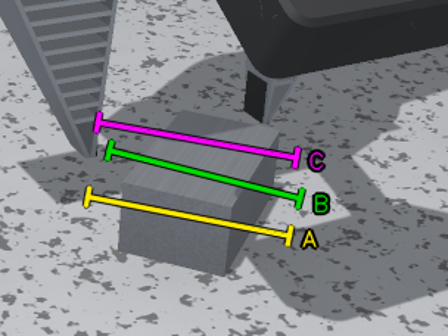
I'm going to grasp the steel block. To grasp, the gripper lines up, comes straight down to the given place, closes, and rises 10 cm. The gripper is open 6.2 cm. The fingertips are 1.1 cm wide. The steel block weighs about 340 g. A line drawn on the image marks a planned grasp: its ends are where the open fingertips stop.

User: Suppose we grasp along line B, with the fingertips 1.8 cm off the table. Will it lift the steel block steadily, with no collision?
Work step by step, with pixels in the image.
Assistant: Open fingertips: [109, 150] and [300, 198]
Way in: clear.
The fingers overlap it by 0.5 cm from their tips.
Width at the pads: 3.3 cm
Once gripped, the pads press on it head-on.
Weight: about 340 g
Center of mass: [201, 188], 0.2 cm horizontally from the middle of where it's gripped
The pads can hold that.
Answer: Yes.
